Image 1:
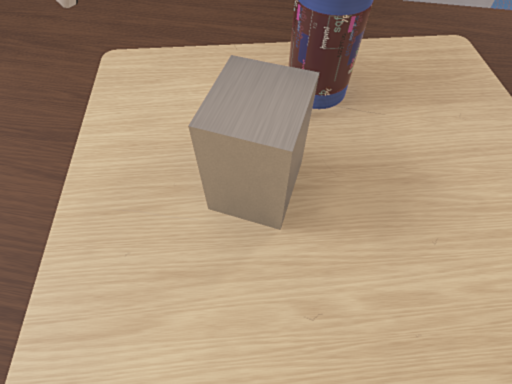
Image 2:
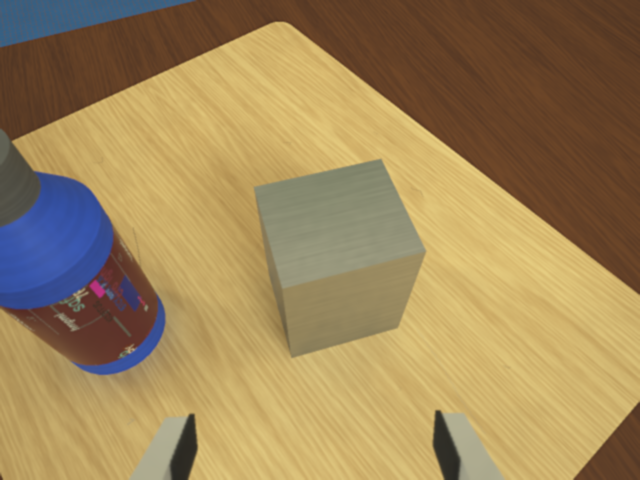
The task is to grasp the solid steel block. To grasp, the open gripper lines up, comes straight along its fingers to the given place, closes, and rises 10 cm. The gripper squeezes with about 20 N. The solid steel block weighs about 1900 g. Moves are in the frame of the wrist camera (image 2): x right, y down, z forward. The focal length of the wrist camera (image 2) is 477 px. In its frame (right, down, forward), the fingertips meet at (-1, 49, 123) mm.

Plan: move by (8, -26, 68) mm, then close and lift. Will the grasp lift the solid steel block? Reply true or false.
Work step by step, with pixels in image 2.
Open fingertips: (260, 298) and (412, 296)
Their height above the table: 70 mm
Way in: clear.
The fingers overlap it by 6 mm from their tips.
They meet a corner or a slope.
That's too steep for friction to hold.
Answer: false

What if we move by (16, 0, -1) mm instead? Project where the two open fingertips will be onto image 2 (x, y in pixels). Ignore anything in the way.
(258, 433) and (497, 429)
